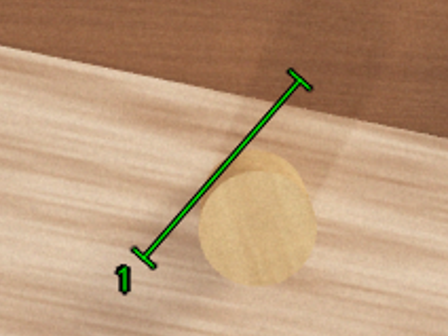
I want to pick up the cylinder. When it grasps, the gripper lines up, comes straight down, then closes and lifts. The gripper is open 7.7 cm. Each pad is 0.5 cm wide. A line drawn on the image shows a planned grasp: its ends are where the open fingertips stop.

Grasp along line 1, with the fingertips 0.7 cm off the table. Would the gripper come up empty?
Yes
